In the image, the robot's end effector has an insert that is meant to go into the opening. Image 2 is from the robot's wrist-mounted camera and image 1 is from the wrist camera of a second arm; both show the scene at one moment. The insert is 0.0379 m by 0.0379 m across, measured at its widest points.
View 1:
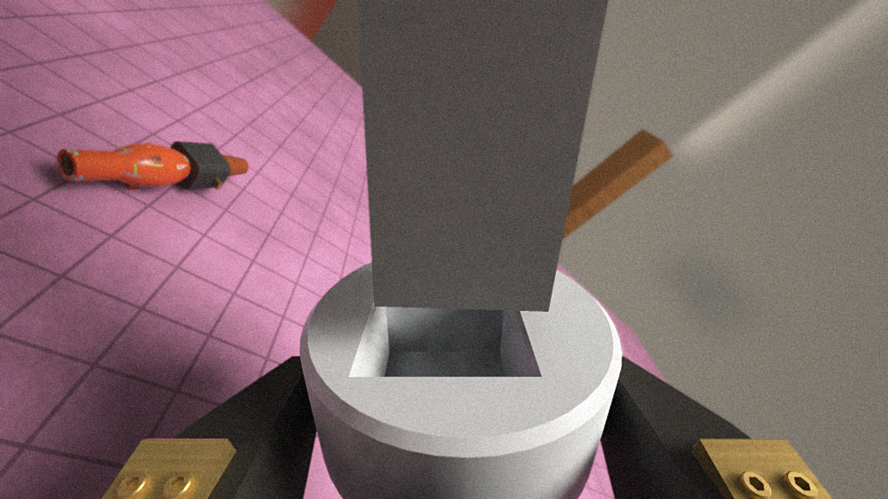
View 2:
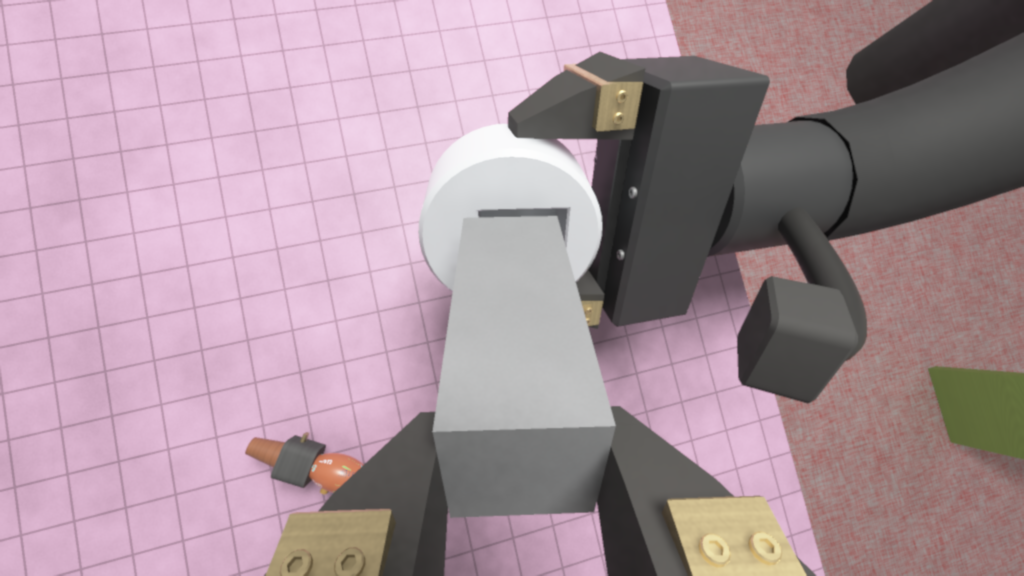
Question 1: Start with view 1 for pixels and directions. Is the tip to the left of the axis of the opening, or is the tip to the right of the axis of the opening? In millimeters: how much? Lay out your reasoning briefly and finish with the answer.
Tip at (458,268), opening at (445,317)
Gap along the axis ≈ 11.5 mm
Pushed straight in, it lands at (457,304)
Its miss has a component of 12.3 px to the right
Scale that way ≈ 3.66 px/mm
Offset = 12.3 / 3.66 = 3.4 mm
=> 3.4 mm right
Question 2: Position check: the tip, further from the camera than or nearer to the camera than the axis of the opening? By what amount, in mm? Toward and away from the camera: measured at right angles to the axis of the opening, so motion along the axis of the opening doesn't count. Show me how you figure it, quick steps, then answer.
View 1: tip at (458,268), opening at (445,317)
View 2: tip at (510,256), opening at (522,248)
Let g be the gap along the axis, d the offset away from view 1's camera, and s the offset to the right in view 1
s ≈ 3.4 mm
In view 1 it looks 12.9 mm out along the axis: 0.8 g + 0.6 d - 0.01 s = 12.9
In view 2 it looks -5.6 mm across the axis (right is positive): -0.99 d + 0.16 s = -5.6
Solving: g = 11.5 mm, d = 6.2 mm
=> 6.2 mm further
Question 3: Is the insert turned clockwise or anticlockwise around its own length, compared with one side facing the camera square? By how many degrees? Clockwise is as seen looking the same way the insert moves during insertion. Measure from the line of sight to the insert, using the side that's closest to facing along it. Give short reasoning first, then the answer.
Across its tip, its midline runs from (387,266) to (529,271)
Square to the camera, that would run from (388,264) to (529,273)
So it's rolled about 4° anticlockwise
=> 4° anticlockwise
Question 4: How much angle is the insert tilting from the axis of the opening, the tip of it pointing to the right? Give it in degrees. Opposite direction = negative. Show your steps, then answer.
Tip at (458,268)
50 mm back along its center line: (471,55)
If it were straight, that would be at (462,54)
The difference has a component of 8.8 px to the right
At about 4.86 px/mm, that's 8.8 / 4.86 = 1.8 mm
Its back end leans asin(1.8 / 50) = 2° that way, so its tip points to the left
=> -2
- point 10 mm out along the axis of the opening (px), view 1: (445,285)
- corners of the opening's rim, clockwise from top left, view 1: (383,280), (506,280), (536,373), (354,373)
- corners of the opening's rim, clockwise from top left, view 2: (477,211), (568,209), (561,280), (482,283)
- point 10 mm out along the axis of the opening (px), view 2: (524,261)
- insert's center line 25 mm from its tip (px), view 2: (512,291)
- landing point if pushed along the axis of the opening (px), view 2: (509,242)
